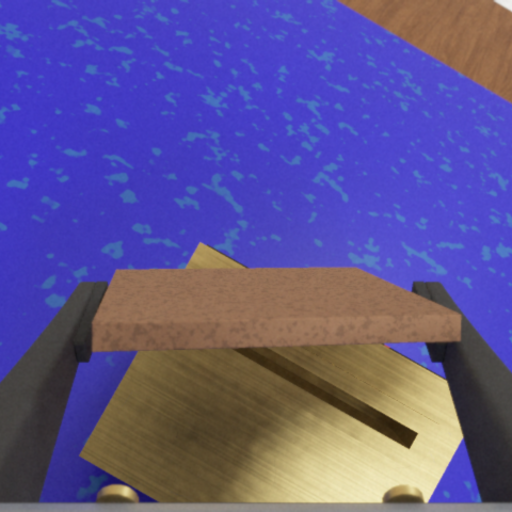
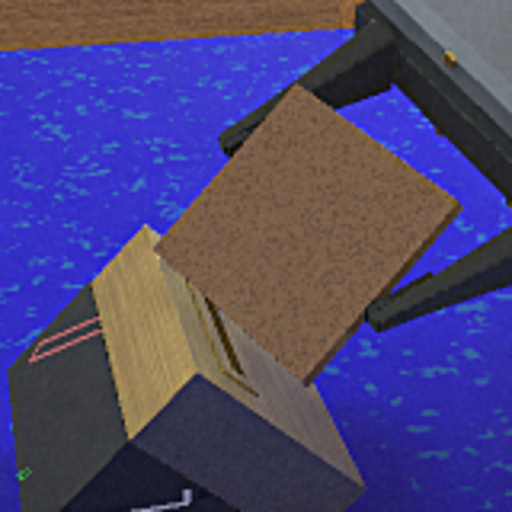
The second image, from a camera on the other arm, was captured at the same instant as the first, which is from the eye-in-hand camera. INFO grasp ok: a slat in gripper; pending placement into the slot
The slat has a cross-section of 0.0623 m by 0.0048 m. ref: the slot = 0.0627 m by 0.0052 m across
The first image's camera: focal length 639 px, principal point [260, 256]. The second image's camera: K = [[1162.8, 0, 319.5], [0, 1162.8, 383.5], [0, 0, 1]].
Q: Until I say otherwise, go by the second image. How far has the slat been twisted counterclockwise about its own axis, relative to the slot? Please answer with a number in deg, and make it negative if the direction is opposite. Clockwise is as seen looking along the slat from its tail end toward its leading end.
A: 29.4
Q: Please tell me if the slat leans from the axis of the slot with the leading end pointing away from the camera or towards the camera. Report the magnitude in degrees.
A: 12.4° towards
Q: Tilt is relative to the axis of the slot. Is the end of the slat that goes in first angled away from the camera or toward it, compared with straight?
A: toward
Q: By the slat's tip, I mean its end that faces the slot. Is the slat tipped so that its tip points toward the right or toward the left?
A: Its tip points toward the right.
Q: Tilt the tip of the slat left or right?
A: Left
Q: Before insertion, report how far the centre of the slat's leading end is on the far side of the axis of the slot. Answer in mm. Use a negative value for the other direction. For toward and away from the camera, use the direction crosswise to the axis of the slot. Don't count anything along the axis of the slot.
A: -36.0
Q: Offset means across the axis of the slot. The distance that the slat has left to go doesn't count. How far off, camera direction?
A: 36.0 mm too close to the camera.
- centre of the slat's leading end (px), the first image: [239, 277]
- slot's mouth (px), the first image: [314, 385]
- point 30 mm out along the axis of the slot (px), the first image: [325, 407]
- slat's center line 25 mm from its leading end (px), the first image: [253, 294]
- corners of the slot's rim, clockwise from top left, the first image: [220, 320], [418, 433], [409, 449], [211, 337]
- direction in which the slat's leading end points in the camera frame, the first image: [-0.16, -0.12, 0.98]
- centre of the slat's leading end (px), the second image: [226, 315]
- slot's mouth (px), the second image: [216, 318]
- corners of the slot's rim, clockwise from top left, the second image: [191, 266], [202, 275], [245, 378], [232, 368]
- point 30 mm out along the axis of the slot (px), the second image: [285, 247]
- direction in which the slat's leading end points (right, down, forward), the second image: [-0.66, 0.75, 0.01]
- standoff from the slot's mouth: 11.6 mm
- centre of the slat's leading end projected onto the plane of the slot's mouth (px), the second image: [197, 345]
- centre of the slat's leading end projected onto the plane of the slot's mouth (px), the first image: [240, 277]
